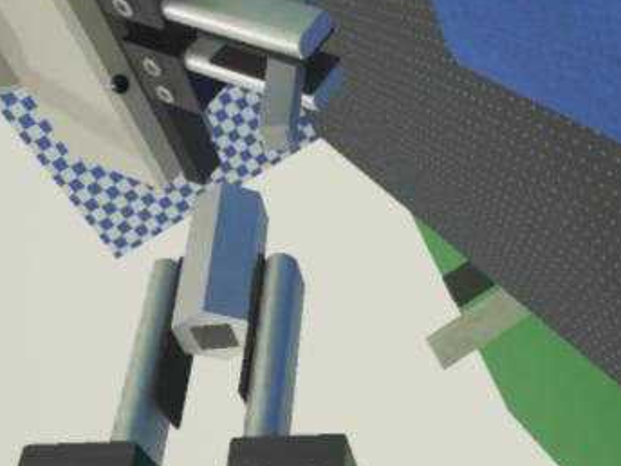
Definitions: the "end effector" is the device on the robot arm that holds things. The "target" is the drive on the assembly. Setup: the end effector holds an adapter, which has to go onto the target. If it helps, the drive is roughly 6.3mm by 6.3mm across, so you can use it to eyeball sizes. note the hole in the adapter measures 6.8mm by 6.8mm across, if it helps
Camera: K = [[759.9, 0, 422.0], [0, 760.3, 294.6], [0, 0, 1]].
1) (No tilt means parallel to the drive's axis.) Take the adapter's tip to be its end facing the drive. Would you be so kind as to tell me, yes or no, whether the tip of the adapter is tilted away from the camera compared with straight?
Yes
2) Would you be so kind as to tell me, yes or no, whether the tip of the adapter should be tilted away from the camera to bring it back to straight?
No
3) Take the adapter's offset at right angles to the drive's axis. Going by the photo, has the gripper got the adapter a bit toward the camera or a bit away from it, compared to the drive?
A bit away from the camera, 7.1 mm.
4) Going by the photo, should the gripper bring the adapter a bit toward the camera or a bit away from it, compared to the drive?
A bit toward the camera, 7.1 mm.
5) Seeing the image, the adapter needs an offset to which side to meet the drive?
The right
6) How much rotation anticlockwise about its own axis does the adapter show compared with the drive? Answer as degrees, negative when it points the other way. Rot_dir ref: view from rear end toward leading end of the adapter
-1
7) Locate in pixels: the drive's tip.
[276, 142]
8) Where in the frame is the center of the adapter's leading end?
[232, 207]
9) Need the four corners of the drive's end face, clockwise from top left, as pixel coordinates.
[259, 133], [286, 131], [293, 150], [266, 152]
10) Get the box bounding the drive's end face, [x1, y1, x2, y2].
[259, 131, 293, 152]
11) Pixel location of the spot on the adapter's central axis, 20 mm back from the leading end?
[221, 289]
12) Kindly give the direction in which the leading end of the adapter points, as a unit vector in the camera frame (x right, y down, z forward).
[-0.06, -0.78, 0.62]
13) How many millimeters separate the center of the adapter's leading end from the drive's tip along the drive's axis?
12.0 mm
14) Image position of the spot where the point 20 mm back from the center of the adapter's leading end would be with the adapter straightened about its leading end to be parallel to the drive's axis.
[217, 295]
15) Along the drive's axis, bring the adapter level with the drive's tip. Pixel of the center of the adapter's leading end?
[240, 160]
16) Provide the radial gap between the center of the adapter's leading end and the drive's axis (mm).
9.5 mm
